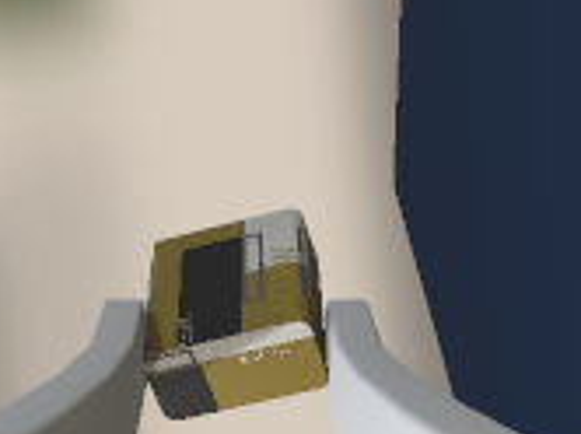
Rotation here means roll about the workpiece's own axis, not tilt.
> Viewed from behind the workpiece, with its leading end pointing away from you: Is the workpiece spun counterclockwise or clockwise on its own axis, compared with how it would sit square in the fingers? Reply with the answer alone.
Counterclockwise
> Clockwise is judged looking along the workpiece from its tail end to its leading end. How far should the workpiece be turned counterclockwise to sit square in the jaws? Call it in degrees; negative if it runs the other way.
-17
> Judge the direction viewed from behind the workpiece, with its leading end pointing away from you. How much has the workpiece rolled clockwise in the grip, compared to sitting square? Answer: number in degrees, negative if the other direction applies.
-17
